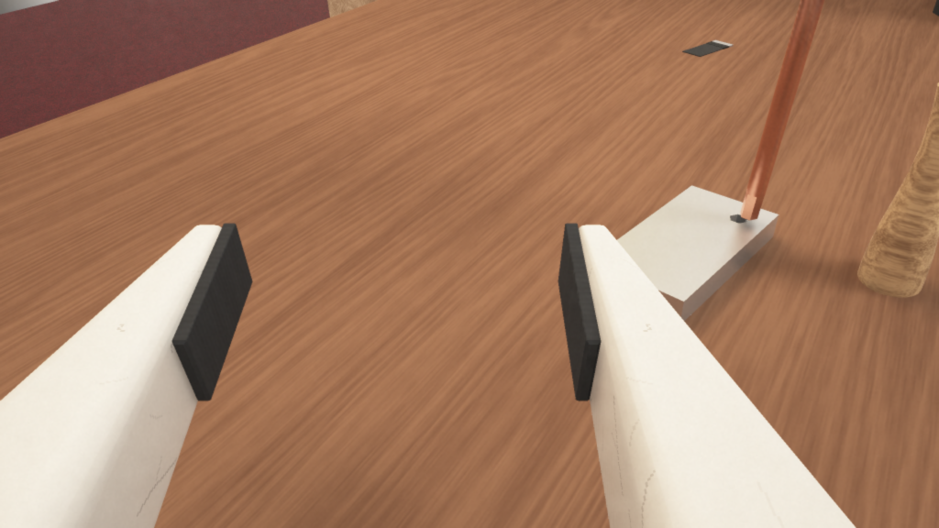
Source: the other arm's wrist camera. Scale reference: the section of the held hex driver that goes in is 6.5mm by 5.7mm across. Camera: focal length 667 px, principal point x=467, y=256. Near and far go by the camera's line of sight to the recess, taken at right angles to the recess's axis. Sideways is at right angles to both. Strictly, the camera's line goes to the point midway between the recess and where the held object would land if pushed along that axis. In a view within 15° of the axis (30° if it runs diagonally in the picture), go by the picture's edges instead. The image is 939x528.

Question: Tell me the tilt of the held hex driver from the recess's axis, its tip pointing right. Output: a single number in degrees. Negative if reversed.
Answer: -3.0

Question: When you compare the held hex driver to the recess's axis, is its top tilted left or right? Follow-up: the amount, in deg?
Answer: Right, 3.0°

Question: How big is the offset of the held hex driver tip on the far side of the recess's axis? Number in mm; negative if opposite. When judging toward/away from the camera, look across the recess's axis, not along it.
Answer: -0.9

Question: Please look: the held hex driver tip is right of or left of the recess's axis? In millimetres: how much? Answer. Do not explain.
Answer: Right, 3.2 mm

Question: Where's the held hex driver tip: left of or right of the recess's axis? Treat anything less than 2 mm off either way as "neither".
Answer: Right

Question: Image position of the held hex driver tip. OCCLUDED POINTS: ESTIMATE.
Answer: x=748, y=216

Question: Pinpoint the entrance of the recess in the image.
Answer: x=738, y=218

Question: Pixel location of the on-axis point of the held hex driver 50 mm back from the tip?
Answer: x=787, y=85

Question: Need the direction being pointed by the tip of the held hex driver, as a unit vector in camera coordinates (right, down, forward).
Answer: [-0.02, 0.82, 0.57]

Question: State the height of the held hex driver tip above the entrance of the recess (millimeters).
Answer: 2.1 mm

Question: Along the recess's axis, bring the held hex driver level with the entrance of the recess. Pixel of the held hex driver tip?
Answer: x=747, y=221
